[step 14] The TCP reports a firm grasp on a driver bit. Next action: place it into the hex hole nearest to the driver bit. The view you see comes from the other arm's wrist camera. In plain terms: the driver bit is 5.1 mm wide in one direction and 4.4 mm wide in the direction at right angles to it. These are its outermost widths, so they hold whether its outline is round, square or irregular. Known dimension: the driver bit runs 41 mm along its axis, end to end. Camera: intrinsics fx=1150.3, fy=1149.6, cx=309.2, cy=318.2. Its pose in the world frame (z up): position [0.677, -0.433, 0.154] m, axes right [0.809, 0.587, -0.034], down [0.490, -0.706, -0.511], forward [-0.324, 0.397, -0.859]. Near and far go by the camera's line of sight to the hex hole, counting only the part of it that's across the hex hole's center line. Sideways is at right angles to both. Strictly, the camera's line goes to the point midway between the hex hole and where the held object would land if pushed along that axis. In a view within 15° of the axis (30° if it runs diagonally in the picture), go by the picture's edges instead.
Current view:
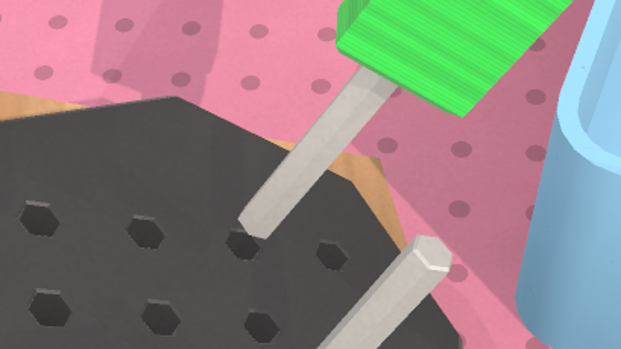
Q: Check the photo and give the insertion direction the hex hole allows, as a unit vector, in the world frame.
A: [-0.33, -0.37, -0.87]

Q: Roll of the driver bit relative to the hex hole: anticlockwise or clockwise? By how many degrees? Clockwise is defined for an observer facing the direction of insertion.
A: 4.3 degrees clockwise

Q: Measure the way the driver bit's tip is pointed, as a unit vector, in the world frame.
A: [-0.38, -0.43, -0.82]

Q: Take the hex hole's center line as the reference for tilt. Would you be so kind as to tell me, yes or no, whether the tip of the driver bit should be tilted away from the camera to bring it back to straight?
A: Yes

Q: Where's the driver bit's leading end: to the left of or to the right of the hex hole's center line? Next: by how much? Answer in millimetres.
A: 0.4 mm left

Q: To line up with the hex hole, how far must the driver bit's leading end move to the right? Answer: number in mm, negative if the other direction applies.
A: 0.4

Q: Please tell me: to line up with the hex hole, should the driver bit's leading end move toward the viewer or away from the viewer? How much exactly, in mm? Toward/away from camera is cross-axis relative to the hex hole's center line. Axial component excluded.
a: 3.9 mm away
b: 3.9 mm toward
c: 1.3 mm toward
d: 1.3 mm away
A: a

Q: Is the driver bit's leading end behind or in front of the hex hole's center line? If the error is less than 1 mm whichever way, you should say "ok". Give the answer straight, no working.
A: In front

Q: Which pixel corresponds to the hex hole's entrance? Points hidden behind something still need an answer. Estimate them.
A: (244,244)

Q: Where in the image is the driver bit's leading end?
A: (254,224)

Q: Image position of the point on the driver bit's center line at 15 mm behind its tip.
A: (316,150)

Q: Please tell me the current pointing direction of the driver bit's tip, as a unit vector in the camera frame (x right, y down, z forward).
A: [-0.53, 0.54, 0.65]

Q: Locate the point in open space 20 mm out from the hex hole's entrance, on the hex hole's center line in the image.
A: (311,148)

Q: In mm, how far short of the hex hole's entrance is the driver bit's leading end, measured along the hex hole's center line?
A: 7.6 mm

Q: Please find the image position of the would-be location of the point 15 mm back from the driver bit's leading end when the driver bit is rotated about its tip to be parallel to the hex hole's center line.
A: (307,149)

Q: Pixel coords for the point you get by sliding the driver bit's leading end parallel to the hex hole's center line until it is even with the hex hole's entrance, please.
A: (229,259)

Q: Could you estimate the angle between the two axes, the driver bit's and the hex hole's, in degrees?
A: 5.2
